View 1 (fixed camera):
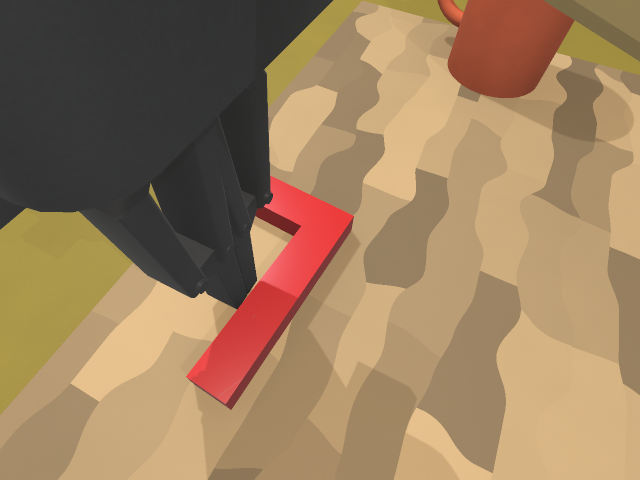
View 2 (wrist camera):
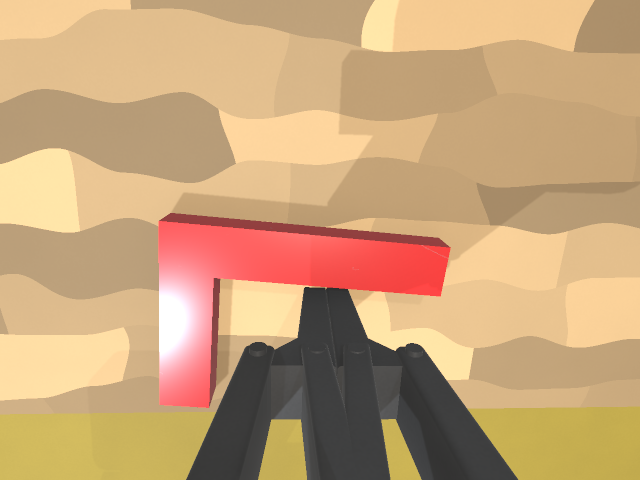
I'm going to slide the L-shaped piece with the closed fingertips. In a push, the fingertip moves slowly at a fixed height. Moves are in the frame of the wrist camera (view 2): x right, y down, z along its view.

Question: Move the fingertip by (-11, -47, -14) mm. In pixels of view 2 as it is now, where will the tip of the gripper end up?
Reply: (292, 177)

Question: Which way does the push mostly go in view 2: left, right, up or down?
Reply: up

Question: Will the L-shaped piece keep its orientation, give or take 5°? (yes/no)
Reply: no
